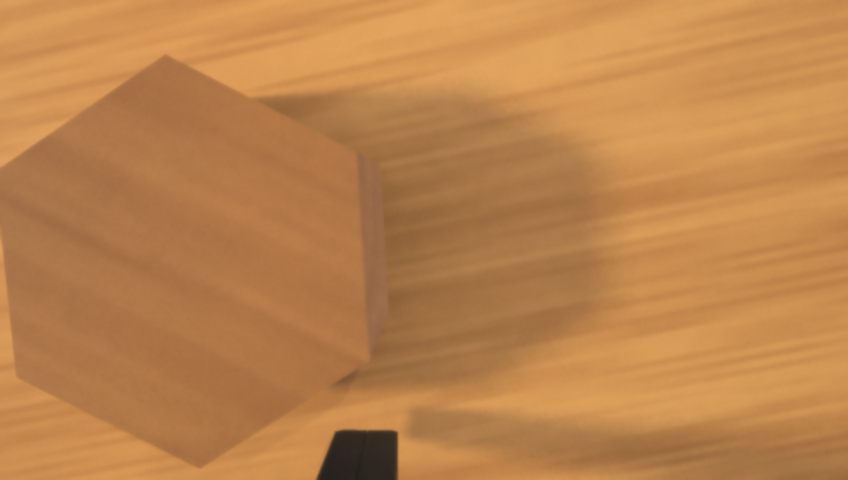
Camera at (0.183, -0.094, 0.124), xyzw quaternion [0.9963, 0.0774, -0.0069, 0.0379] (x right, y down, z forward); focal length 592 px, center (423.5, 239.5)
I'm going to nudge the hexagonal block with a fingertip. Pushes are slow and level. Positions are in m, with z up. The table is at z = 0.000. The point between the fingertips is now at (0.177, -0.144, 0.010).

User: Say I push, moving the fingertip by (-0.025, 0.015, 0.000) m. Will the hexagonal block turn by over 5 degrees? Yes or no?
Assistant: Yes

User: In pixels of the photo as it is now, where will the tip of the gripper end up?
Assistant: (252, 349)

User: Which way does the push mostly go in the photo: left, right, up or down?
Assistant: left

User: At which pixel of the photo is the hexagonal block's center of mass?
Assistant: (227, 254)

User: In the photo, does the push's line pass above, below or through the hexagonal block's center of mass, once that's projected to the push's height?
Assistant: Below it

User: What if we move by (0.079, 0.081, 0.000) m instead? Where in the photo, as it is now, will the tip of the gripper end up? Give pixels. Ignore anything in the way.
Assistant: (846, 94)
